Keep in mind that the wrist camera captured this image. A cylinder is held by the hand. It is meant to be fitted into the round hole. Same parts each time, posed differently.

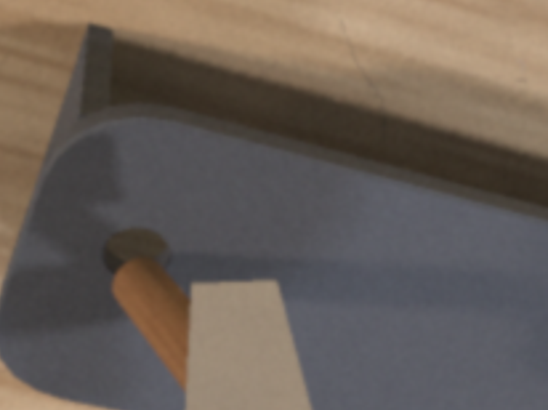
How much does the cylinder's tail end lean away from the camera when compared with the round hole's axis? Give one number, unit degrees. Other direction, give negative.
-14
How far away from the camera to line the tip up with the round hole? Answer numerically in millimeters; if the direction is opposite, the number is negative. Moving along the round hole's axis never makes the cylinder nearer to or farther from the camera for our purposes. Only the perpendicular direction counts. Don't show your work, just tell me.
-1.6
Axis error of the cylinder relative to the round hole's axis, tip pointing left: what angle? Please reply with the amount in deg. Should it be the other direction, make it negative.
21
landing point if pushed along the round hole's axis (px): x=137, y=266

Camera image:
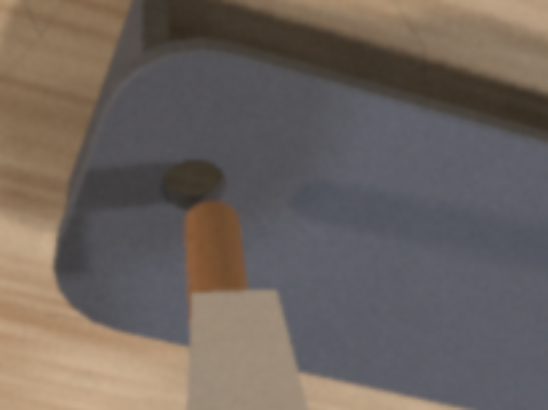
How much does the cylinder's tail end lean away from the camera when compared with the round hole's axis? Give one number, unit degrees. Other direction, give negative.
0
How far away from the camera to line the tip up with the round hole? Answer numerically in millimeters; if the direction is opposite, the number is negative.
0.9
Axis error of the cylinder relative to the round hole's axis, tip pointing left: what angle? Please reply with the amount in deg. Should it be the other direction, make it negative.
0
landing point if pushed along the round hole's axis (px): x=208, y=178

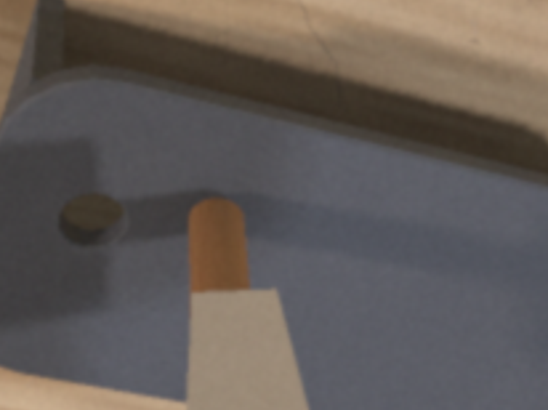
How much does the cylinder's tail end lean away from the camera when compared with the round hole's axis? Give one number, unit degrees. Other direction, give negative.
1
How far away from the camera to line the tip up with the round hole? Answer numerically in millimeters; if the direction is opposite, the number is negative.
0.1
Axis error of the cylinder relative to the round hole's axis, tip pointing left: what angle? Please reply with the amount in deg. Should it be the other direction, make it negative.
-4
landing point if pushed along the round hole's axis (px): x=214, y=209

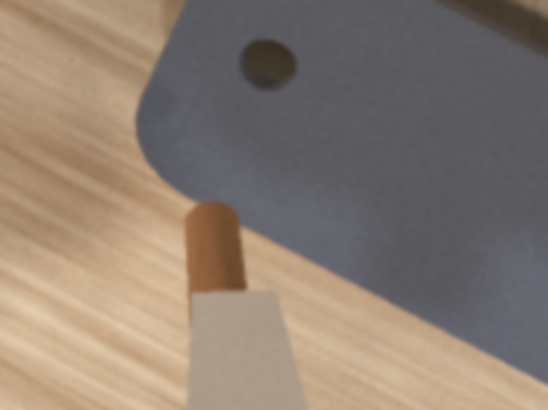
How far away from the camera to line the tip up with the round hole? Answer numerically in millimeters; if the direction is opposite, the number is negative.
-6.3
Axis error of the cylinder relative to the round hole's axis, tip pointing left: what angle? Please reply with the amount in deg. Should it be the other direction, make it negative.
17
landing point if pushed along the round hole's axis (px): x=258, y=110

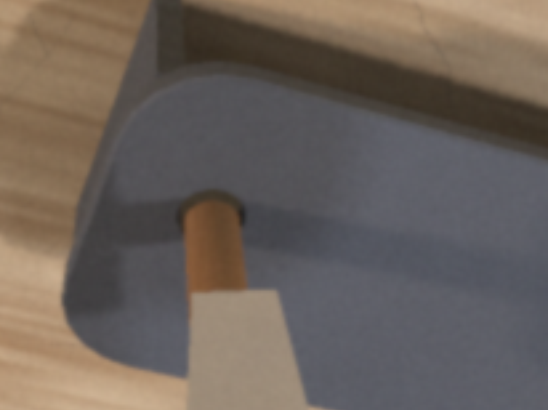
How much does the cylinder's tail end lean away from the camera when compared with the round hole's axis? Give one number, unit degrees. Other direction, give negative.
0
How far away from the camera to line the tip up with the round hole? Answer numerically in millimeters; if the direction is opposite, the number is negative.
0.0
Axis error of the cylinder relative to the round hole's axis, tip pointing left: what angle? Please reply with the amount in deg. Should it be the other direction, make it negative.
0
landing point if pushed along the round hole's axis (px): x=211, y=217

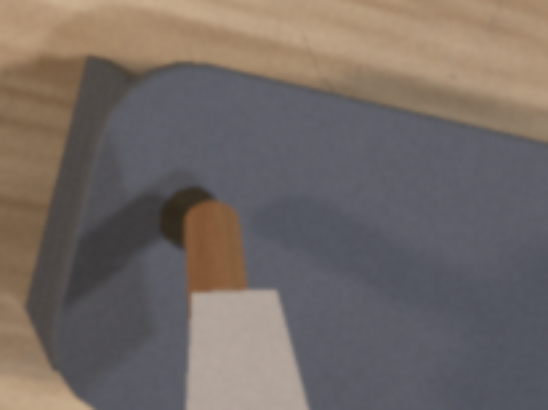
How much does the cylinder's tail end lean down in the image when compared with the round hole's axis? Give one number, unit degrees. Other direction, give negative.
22
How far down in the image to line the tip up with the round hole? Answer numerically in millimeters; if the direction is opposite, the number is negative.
1.6
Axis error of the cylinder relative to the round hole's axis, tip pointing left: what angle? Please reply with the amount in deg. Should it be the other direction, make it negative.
-15
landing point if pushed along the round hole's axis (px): x=192, y=204

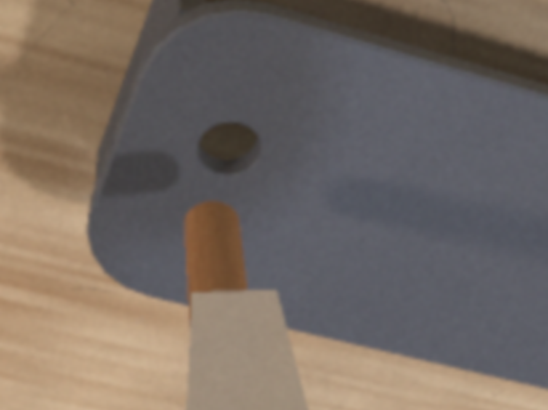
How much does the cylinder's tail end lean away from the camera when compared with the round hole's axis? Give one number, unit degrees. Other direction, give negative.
0
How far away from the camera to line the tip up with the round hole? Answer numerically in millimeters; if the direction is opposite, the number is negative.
-2.0
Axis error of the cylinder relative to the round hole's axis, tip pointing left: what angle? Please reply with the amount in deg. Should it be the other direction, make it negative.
0
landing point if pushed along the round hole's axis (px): x=207, y=166

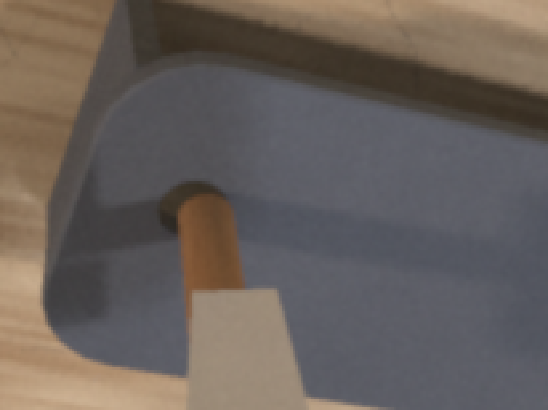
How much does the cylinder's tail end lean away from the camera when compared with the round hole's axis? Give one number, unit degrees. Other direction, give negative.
2
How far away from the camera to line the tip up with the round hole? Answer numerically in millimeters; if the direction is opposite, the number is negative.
-0.6
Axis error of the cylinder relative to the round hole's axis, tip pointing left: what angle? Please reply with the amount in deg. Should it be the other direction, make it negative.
-3
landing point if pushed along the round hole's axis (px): x=205, y=211
